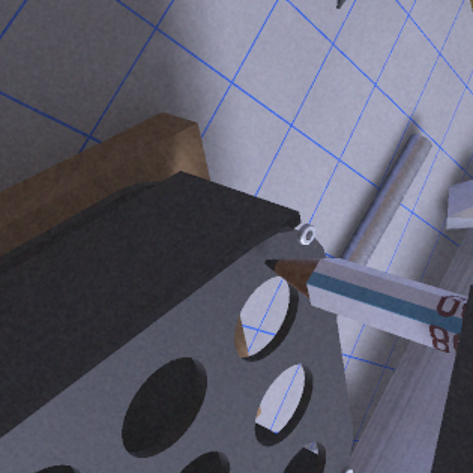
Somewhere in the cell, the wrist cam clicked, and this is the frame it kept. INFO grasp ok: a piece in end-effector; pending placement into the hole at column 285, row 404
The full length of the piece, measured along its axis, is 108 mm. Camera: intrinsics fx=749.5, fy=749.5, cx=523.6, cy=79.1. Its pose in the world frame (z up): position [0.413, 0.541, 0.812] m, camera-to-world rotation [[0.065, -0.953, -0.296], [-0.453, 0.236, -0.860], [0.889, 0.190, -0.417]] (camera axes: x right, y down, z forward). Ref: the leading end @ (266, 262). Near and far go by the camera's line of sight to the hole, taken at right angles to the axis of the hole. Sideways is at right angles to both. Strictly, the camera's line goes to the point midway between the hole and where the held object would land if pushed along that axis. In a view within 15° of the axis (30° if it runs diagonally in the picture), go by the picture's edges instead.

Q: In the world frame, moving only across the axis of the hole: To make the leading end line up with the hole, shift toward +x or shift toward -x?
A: -x
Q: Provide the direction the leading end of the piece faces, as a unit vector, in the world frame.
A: [-0.09, -0.04, -1.00]
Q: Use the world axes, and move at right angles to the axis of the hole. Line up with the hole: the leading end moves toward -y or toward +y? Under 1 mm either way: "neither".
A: -y
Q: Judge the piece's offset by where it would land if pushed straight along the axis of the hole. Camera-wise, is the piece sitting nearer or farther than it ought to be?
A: nearer
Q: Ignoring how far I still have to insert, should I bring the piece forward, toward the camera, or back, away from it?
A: I should bring it back.
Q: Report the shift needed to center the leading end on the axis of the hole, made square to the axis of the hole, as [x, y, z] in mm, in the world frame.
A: [-38.7, -5.4, 0.0]
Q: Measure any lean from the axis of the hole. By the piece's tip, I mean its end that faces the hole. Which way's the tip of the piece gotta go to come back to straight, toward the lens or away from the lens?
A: Toward
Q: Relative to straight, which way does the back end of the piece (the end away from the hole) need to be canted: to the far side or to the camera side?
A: Far side
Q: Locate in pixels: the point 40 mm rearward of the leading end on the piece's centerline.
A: (432, 315)
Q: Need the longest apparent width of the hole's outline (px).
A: 91 px
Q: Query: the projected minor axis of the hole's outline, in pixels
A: 44 px
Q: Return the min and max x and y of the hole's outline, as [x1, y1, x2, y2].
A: [254, 364, 313, 446]
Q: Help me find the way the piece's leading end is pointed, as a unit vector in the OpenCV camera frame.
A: [-0.87, -0.11, 0.48]
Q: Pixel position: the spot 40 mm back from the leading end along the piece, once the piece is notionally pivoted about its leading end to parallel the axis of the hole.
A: (437, 329)
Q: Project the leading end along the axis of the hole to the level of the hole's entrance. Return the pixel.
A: (259, 259)
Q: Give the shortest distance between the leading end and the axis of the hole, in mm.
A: 39 mm
